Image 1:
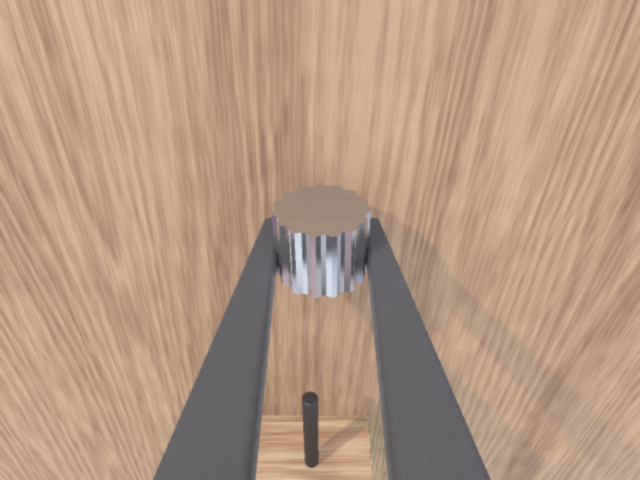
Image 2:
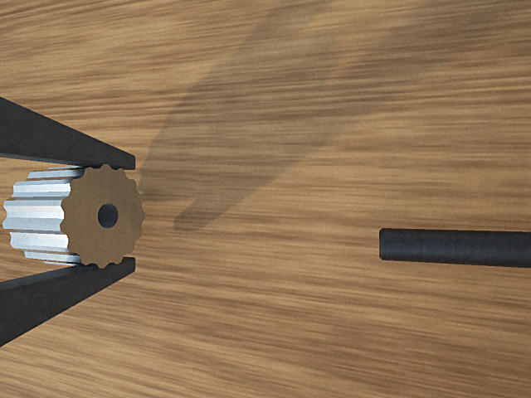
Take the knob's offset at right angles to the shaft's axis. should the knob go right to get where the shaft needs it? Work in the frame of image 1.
no
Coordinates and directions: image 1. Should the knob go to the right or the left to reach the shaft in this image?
The left
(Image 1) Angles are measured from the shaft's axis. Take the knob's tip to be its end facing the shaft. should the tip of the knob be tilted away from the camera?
yes
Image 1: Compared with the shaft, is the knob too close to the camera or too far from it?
Too far
